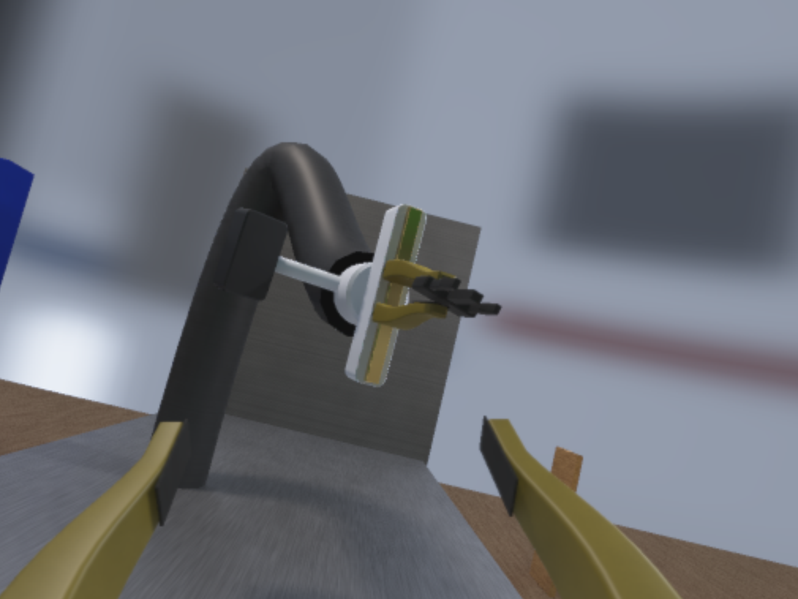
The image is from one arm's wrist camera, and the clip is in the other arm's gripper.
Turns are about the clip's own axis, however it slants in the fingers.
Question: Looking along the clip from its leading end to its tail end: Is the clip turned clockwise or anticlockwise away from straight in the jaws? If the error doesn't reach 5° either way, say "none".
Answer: clockwise
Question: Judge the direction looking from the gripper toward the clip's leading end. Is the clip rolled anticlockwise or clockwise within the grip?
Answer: anticlockwise
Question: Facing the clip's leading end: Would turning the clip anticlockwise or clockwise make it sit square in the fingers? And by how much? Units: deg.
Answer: anticlockwise, 14°
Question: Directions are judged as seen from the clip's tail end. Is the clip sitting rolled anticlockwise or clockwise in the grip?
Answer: anticlockwise
